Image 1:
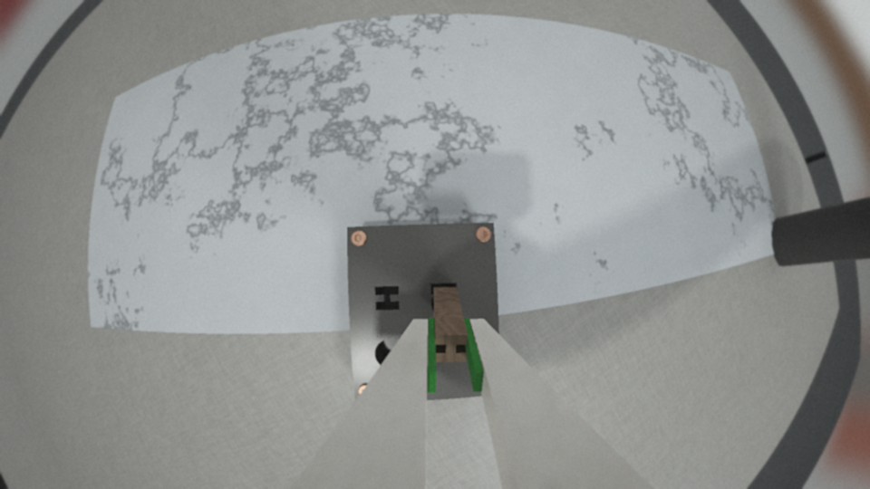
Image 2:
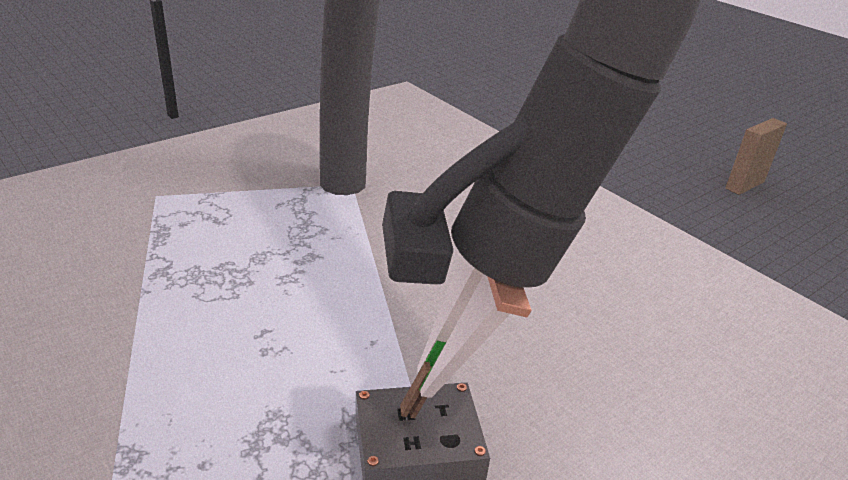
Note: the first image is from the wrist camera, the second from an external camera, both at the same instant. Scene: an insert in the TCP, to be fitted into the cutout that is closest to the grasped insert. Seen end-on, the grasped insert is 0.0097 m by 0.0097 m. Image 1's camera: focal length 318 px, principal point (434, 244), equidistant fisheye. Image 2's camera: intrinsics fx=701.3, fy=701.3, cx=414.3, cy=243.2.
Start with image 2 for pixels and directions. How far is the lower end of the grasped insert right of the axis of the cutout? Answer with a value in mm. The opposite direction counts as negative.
0.7

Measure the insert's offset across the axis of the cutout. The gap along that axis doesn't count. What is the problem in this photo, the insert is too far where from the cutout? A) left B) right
B
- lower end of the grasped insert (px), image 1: (444, 298)
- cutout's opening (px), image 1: (444, 296)
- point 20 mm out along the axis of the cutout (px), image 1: (449, 298)
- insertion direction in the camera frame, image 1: [-0.06, 0.12, 0.99]
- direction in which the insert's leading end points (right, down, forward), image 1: [-0.01, -0.20, 0.98]
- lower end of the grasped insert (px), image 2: (407, 411)
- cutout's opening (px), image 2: (406, 413)
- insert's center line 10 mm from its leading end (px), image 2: (413, 402)
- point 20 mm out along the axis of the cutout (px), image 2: (407, 392)
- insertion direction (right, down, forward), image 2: [-0.06, 0.82, 0.57]
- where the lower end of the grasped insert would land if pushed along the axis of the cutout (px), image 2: (407, 413)
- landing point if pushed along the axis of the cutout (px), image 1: (444, 297)

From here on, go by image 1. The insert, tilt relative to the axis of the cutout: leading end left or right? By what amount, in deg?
2 degrees right

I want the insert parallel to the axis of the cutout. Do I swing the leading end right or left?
left
